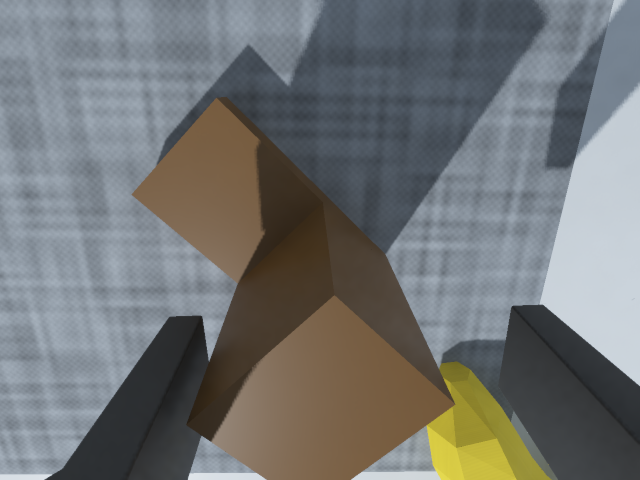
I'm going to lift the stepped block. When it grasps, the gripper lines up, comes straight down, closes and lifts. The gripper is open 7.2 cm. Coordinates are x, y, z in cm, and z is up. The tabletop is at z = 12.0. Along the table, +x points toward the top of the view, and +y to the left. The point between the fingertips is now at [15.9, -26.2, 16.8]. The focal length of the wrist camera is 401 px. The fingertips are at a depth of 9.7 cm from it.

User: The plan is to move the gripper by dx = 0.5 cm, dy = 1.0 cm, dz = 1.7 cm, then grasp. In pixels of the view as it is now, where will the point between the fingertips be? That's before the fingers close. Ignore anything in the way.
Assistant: [317, 387]

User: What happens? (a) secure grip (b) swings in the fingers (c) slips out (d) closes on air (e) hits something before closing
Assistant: a

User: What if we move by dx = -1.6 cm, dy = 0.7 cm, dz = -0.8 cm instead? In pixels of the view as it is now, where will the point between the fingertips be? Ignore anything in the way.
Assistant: [328, 383]
